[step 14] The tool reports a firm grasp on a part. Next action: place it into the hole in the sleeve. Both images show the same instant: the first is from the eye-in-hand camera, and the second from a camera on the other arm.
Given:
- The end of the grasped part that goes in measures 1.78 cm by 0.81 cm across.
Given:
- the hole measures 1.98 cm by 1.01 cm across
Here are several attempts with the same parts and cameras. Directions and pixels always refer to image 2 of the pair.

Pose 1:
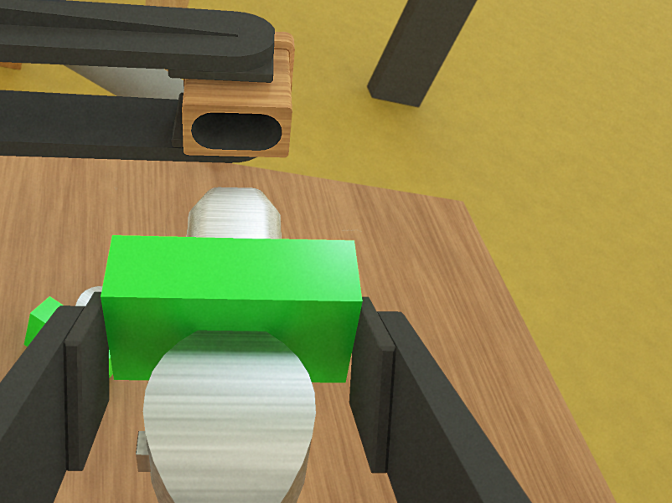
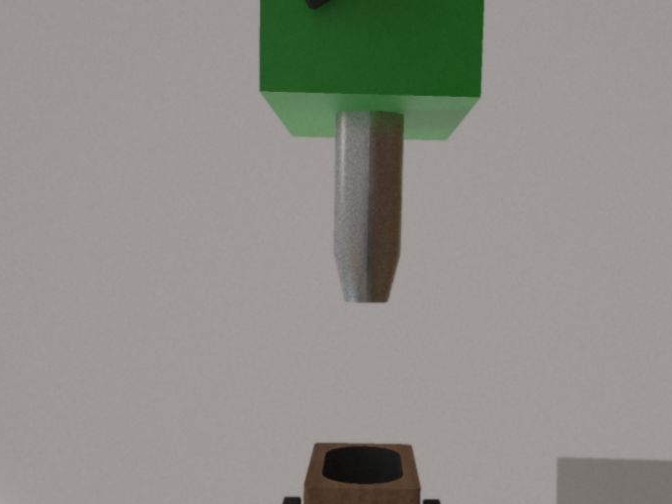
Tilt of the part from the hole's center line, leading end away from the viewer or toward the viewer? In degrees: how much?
0°
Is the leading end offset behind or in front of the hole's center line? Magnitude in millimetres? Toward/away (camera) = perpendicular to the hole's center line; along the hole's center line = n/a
0.0 mm
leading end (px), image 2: (366, 299)
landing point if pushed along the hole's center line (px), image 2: (362, 463)
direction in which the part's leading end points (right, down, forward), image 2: [-0.02, 0.99, 0.13]

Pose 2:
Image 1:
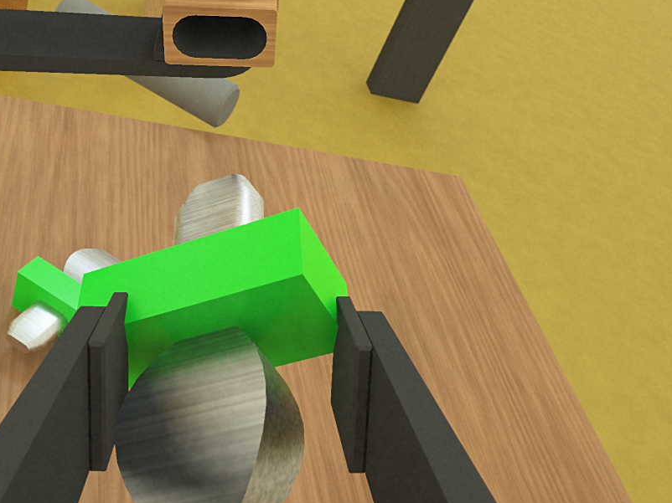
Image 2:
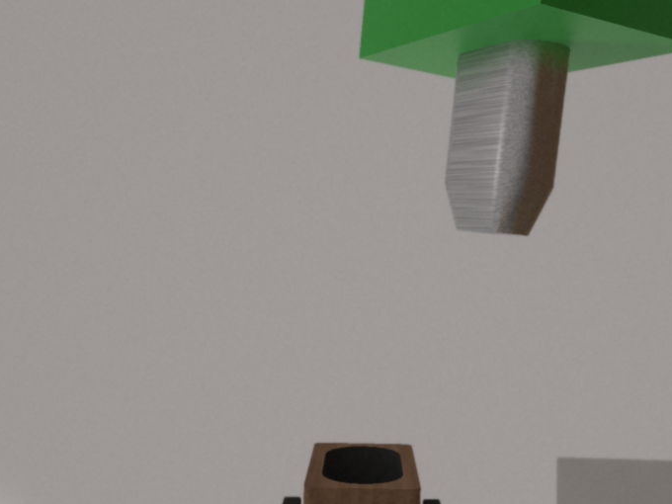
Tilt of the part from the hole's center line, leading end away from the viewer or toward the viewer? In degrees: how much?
toward, 1°
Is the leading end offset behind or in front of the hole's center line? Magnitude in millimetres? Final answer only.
behind, 2.1 mm
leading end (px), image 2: (491, 233)
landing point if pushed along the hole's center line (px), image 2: (482, 463)
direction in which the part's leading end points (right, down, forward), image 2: [-0.10, 0.99, 0.13]

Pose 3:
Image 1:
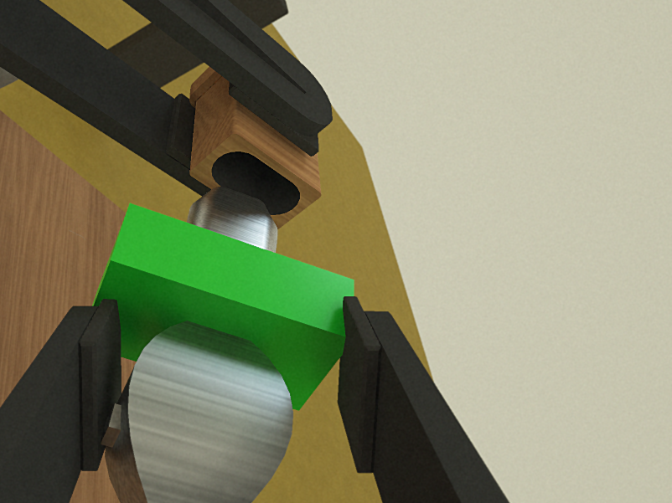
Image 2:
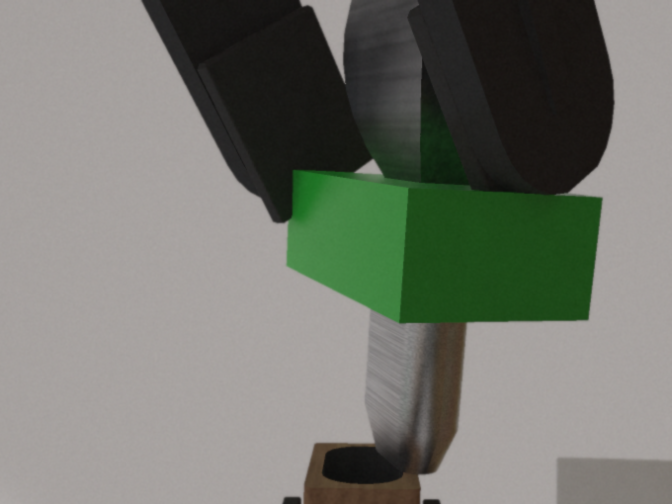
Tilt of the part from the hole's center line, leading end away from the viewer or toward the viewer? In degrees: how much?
away, 6°
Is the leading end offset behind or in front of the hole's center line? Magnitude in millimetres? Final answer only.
behind, 0.1 mm
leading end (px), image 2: (406, 458)
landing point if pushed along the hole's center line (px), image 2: (406, 464)
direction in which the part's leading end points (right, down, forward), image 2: [-0.06, 0.97, 0.23]

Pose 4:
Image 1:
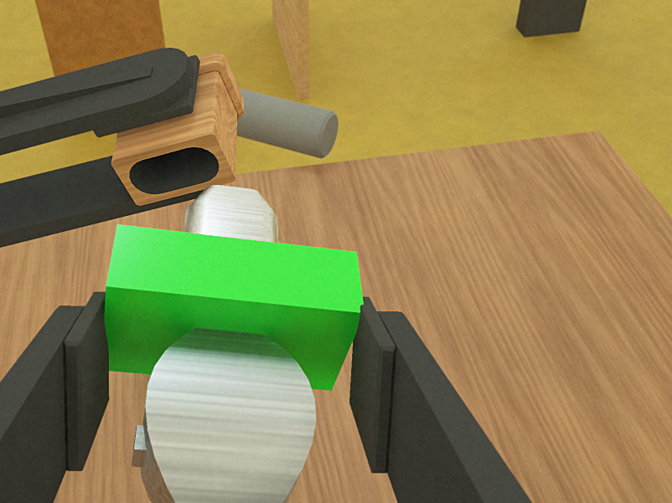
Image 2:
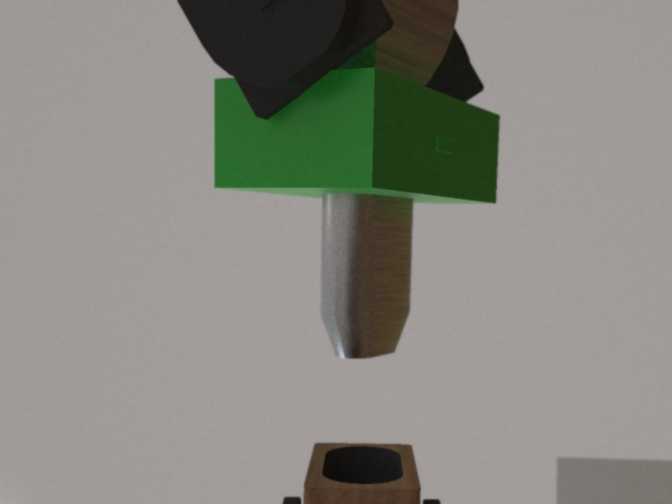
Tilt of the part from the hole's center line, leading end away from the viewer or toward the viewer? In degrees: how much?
0°
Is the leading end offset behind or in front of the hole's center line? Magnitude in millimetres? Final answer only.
behind, 13.5 mm
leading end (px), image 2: (365, 353)
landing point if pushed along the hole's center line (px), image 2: (364, 440)
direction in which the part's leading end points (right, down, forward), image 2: [-0.03, 0.99, 0.14]

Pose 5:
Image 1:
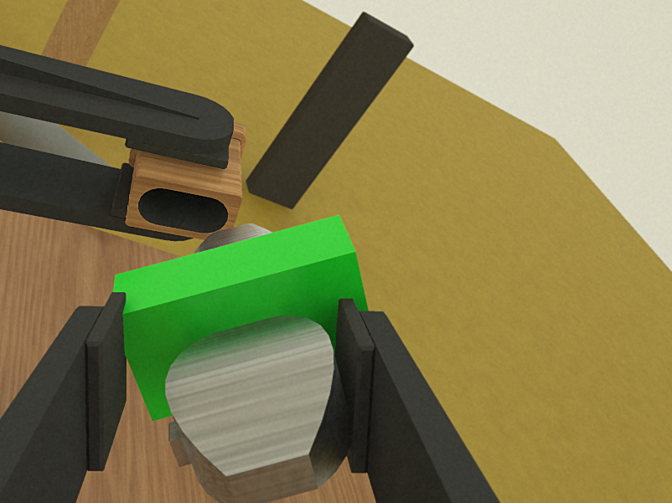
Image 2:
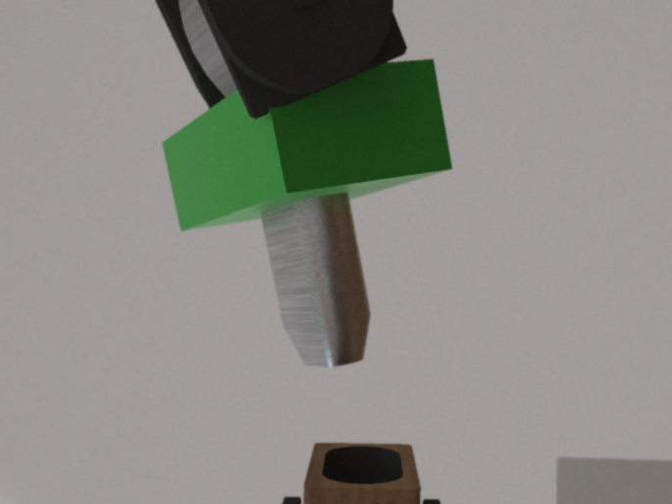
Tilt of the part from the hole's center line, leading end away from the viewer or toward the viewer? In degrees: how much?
toward, 1°
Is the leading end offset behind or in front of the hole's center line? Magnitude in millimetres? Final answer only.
behind, 10.1 mm
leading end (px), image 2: (333, 362)
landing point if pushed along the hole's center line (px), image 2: (332, 445)
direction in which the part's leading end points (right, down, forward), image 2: [0.18, 0.98, 0.12]

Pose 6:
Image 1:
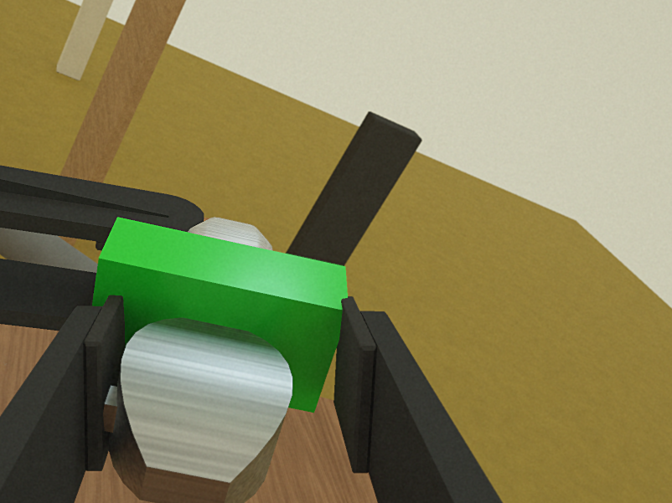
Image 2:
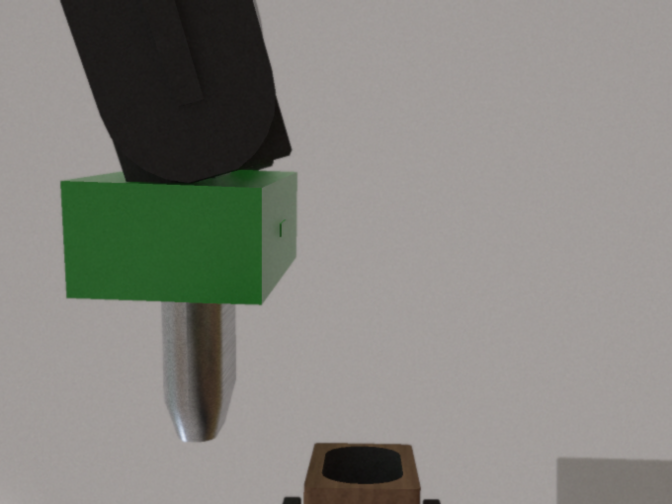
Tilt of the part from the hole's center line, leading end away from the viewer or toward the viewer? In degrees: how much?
away, 7°
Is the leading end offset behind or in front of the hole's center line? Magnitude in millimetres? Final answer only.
behind, 14.5 mm
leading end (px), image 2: (202, 428)
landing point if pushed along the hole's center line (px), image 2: (202, 439)
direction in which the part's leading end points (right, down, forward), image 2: [-0.04, 0.97, 0.25]
